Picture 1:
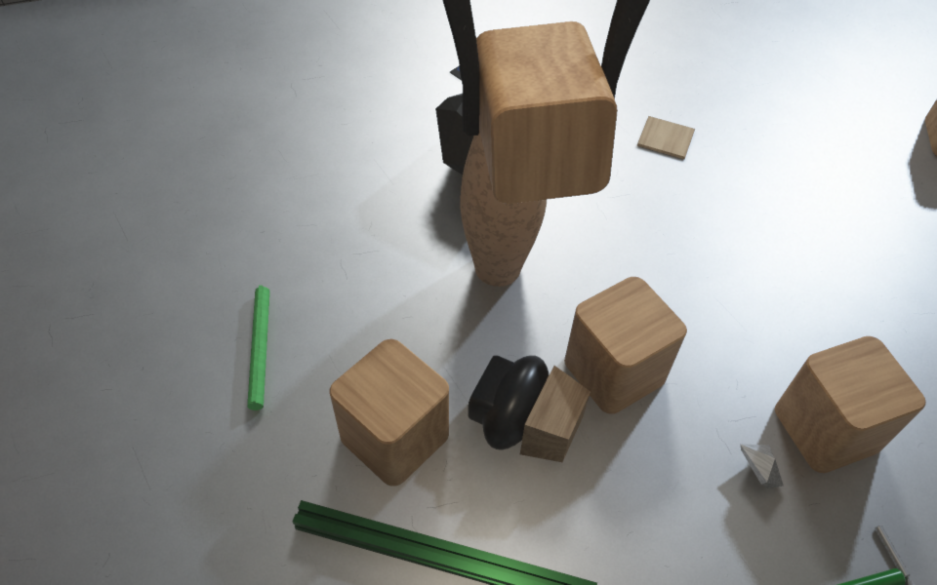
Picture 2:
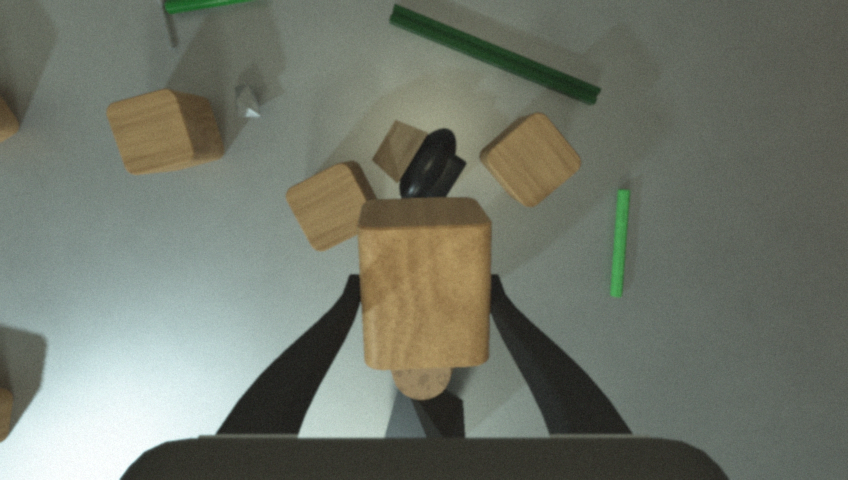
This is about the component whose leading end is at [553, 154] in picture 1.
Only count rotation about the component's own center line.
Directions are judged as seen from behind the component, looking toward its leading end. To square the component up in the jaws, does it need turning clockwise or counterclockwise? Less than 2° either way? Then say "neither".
Counterclockwise

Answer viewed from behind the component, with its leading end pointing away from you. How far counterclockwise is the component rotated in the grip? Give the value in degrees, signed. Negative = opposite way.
-3.2

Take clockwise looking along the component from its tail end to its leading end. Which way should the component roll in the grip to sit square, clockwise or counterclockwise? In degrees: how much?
3.2° counterclockwise

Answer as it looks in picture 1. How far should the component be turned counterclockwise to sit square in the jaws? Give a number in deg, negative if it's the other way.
-3.2
